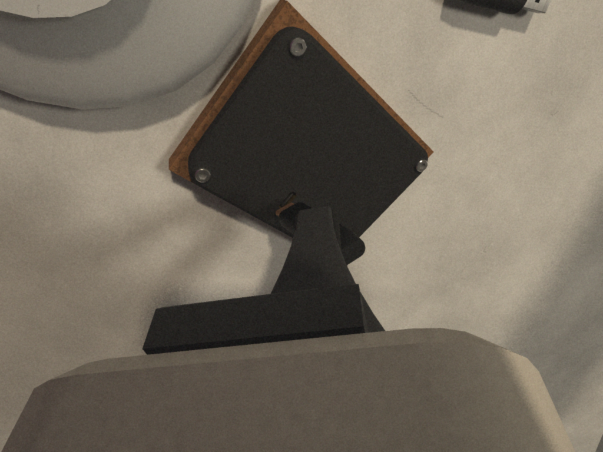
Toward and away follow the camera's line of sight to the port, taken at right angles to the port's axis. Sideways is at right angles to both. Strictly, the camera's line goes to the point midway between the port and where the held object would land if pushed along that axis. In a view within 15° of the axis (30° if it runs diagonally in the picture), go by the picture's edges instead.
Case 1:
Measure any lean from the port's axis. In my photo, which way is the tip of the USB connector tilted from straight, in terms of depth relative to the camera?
Away from the camera
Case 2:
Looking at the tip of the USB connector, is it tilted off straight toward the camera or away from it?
Away
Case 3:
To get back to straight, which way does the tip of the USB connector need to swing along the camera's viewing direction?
Toward the camera
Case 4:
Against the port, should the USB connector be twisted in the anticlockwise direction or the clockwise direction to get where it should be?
anticlockwise
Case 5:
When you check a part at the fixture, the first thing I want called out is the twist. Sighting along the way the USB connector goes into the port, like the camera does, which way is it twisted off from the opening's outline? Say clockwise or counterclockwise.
clockwise
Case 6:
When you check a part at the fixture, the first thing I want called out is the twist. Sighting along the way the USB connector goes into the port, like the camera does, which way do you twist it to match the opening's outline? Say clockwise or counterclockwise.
counterclockwise
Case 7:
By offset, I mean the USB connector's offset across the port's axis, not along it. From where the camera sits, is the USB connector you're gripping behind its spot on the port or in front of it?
Behind
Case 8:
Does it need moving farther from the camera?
No.
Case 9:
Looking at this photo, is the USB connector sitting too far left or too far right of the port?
It's sitting too far left.
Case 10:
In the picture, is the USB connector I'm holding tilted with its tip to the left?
Yes
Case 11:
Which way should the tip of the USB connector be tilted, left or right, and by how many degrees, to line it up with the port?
Right, 15.2 degrees
